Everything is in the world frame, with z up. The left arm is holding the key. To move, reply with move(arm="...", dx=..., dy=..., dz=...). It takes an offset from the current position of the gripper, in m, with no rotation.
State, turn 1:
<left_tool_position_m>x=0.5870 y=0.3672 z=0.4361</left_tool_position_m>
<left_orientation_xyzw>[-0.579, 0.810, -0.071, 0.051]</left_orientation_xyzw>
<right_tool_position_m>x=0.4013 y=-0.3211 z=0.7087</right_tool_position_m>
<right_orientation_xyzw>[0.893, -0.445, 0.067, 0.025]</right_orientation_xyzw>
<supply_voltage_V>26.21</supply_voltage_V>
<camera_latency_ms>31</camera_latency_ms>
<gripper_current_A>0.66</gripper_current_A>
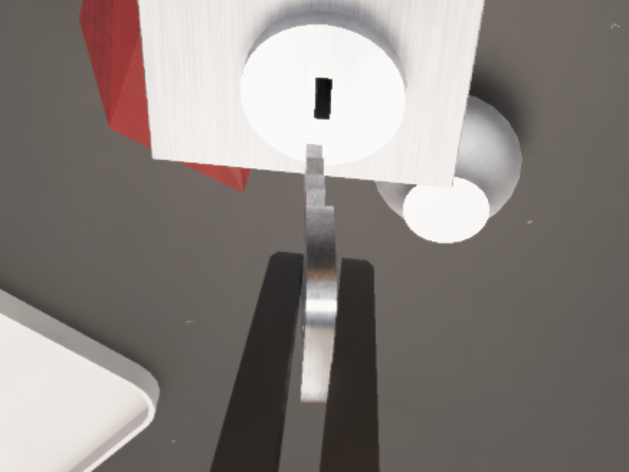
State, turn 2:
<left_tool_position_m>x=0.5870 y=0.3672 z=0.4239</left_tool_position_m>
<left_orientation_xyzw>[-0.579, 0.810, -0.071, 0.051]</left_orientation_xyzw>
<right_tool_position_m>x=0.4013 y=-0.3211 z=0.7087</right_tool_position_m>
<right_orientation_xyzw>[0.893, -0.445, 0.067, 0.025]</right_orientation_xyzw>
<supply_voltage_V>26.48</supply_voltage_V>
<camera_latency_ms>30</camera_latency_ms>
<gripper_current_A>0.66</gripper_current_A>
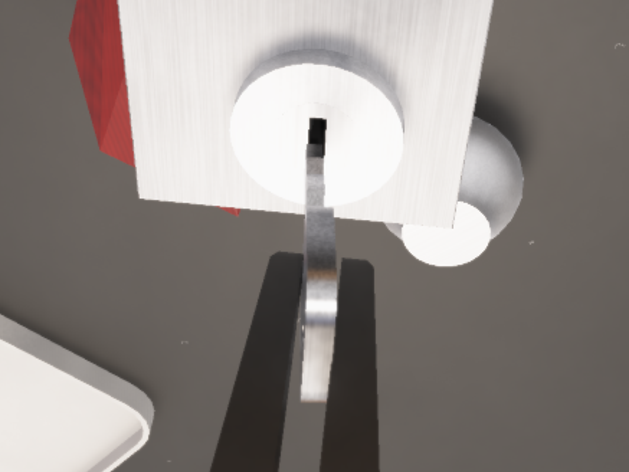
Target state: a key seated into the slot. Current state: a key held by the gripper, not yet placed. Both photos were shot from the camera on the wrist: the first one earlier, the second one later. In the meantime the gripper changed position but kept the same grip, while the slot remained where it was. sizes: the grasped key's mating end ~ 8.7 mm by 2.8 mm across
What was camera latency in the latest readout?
30 ms
